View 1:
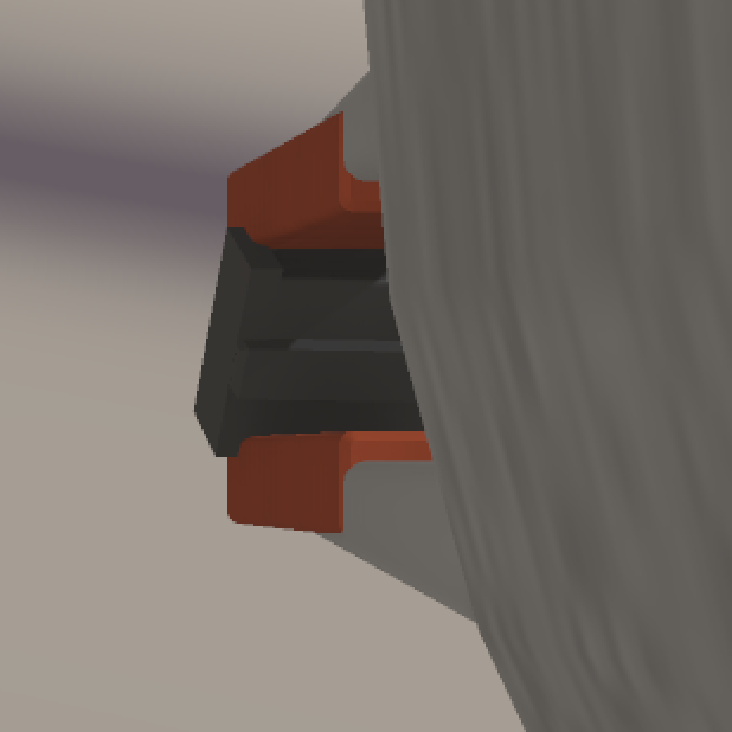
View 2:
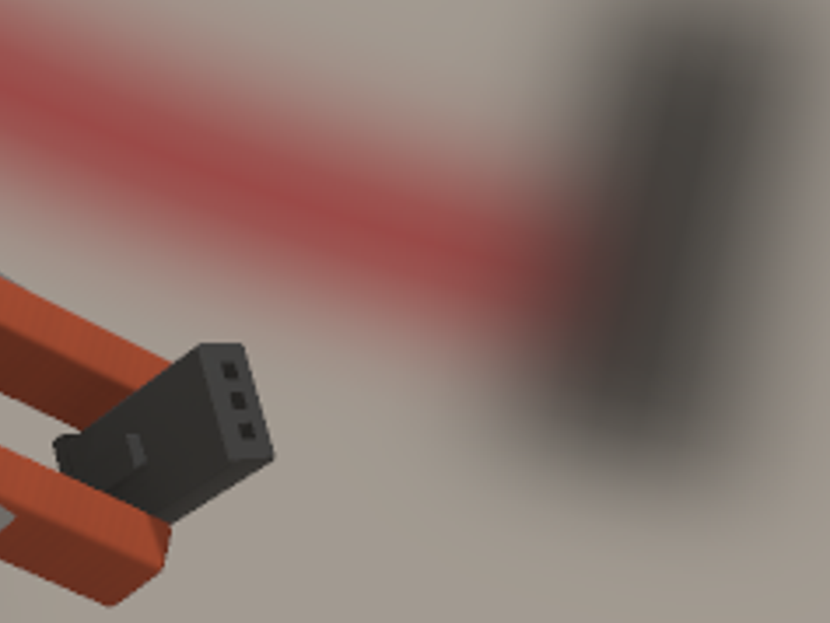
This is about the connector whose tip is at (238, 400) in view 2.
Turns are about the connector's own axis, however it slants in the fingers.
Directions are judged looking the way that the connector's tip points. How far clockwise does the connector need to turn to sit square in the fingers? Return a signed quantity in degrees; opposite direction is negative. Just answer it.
-31.0
